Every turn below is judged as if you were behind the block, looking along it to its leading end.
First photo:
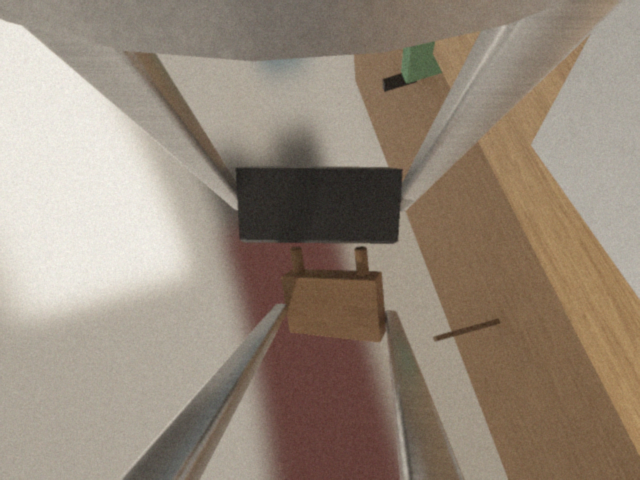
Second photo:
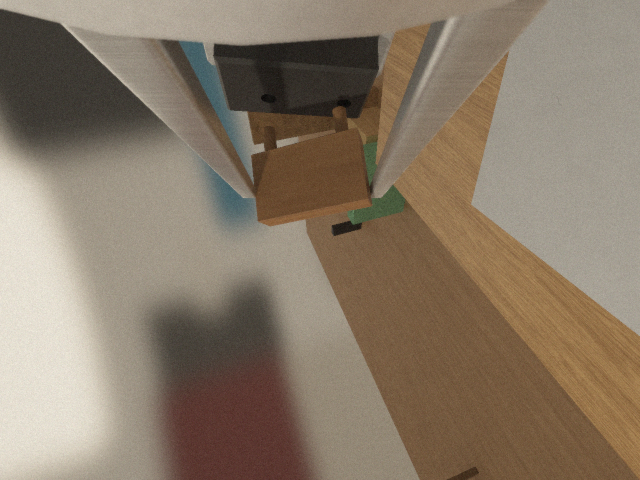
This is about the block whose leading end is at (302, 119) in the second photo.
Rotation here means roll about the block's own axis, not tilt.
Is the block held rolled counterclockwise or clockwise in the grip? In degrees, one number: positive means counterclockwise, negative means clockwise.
16.7
